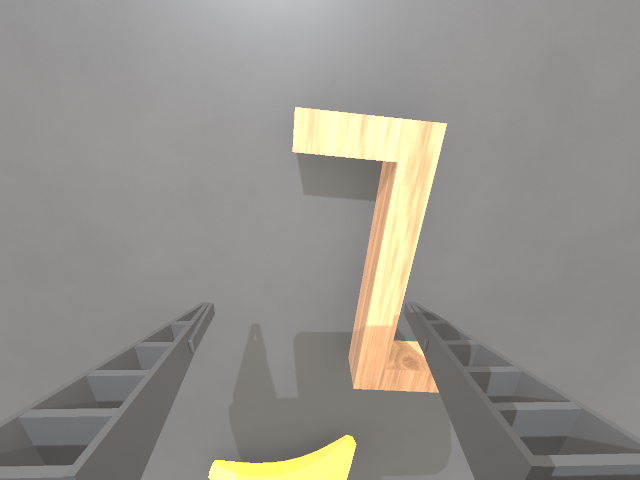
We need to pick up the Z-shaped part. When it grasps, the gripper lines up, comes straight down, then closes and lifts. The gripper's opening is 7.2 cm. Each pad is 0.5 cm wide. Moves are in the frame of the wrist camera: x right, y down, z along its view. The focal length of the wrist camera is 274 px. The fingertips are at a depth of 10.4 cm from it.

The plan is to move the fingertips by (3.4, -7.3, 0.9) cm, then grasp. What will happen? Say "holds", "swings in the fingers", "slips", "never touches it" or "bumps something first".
bumps something first

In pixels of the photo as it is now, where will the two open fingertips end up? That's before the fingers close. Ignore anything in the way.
(307, 123) and (479, 127)
